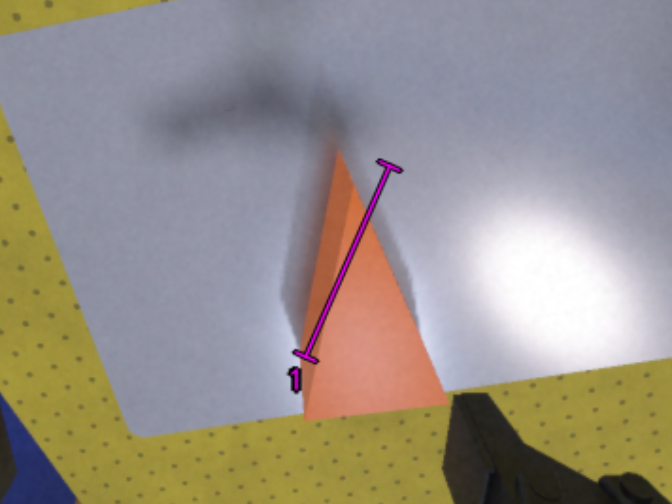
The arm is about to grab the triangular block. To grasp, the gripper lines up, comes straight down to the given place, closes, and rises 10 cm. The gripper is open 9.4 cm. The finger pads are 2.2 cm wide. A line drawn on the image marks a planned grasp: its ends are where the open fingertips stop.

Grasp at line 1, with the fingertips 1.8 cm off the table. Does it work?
No.
